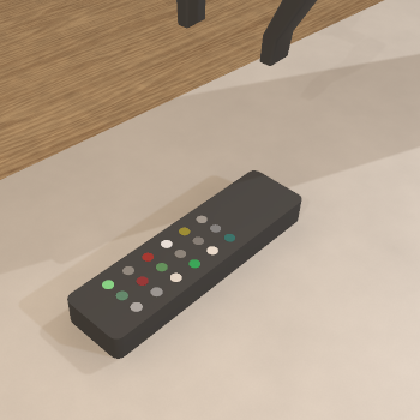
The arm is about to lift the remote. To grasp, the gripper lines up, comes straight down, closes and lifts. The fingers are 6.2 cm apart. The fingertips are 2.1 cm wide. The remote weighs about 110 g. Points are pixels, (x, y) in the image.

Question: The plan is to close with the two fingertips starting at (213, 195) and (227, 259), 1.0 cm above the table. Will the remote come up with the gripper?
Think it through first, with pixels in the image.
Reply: Way in: a finger hits the remote at (216, 262).
Answer: No
